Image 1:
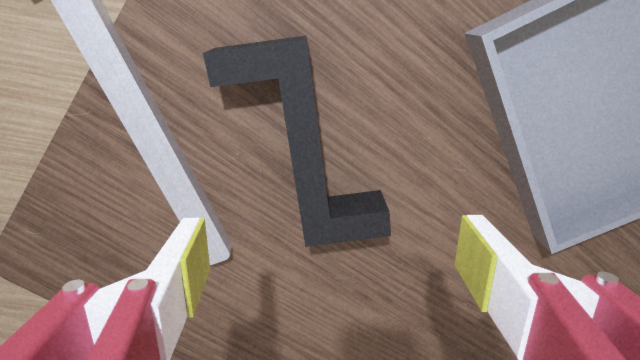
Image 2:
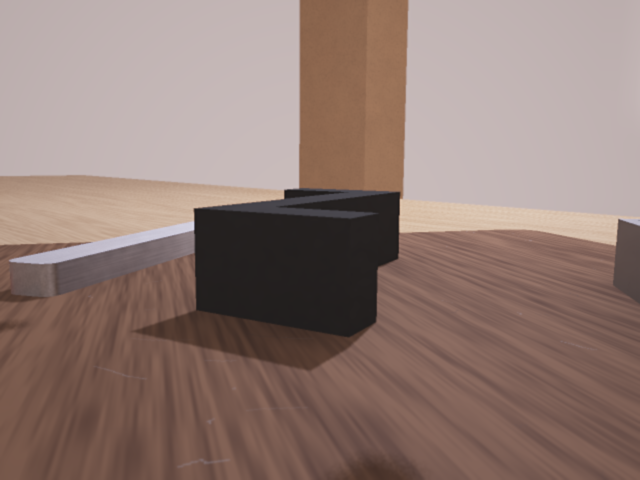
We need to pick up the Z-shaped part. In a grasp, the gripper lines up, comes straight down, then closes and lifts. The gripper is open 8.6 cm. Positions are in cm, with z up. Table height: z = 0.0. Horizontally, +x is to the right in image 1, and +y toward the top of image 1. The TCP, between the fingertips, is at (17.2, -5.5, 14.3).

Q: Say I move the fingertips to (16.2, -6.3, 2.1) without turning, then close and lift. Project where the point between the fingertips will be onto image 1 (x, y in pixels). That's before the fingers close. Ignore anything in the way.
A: (304, 152)

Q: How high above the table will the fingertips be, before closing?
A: 2.1 cm

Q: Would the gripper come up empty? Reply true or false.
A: false

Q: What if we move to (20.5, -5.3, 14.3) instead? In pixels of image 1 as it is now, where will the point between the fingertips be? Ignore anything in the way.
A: (428, 235)

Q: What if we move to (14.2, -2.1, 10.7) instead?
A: (252, 120)
